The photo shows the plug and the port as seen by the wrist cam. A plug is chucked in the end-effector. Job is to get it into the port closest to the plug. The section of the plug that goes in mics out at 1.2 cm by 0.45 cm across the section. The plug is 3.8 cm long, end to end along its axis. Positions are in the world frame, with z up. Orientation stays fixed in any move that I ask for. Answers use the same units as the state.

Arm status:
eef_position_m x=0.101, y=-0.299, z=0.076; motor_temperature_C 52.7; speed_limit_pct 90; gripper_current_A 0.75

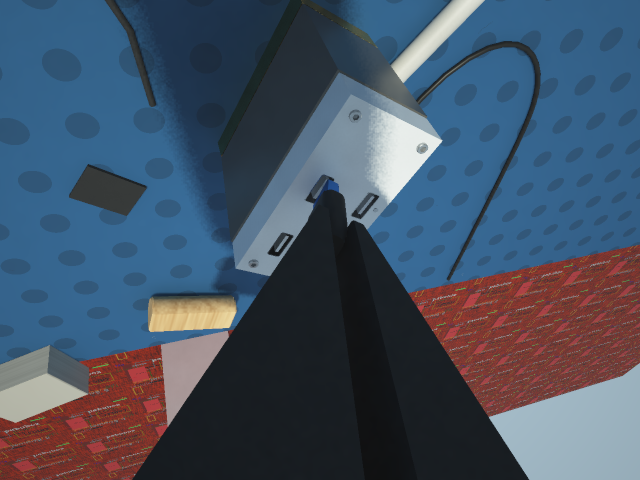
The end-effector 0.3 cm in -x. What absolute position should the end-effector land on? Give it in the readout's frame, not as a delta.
x=0.098, y=-0.299, z=0.076
